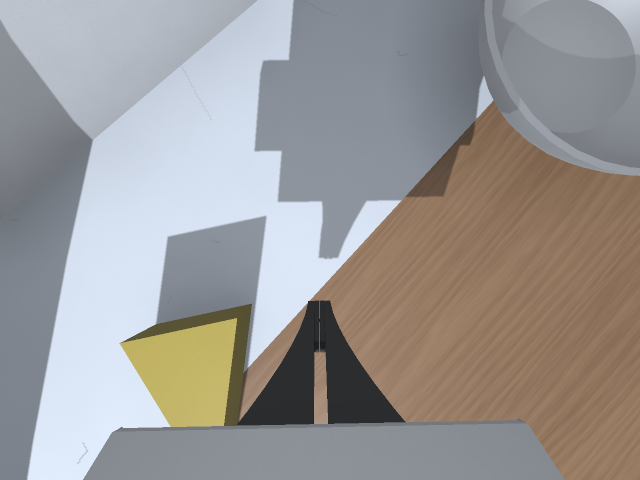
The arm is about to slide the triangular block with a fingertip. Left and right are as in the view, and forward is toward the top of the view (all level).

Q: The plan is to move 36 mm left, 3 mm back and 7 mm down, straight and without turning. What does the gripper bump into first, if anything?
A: The triangular block

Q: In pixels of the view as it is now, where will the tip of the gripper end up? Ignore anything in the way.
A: (245, 308)

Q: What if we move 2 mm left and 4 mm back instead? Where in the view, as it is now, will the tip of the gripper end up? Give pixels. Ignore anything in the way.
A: (315, 315)

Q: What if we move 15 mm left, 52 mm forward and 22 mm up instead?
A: (280, 183)

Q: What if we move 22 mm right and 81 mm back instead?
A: (367, 477)

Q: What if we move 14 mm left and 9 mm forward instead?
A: (289, 285)
